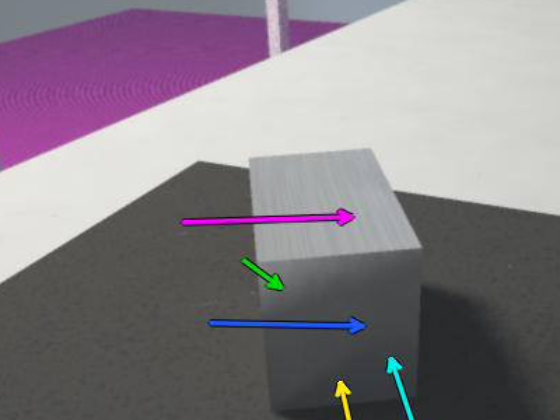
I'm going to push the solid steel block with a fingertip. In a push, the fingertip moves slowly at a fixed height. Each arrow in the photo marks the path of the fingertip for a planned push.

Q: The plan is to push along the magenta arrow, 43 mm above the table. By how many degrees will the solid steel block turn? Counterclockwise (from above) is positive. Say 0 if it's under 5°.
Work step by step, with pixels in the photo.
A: The push goes from (183, 222) to (351, 216).
In the photo, it goes mostly right.
The center of mass is at (325, 267). Projected to the push's height, it's at (325, 257).
The push's line passes above the center of mass.
Pushing right, above the center of mass, turns it clockwise.
Answer: -45
